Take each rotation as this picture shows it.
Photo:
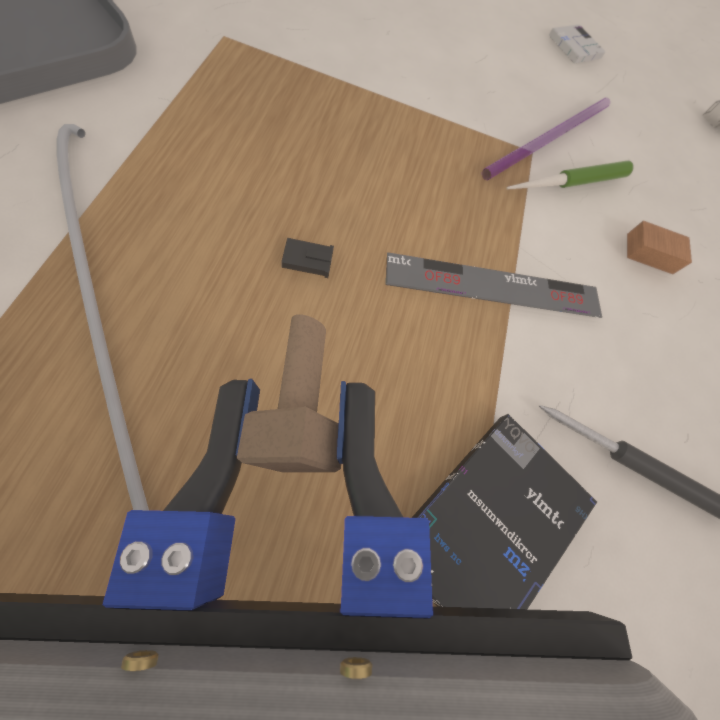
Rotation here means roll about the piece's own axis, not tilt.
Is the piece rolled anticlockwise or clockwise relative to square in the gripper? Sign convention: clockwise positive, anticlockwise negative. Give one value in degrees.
-25

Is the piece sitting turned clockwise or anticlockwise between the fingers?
Anticlockwise
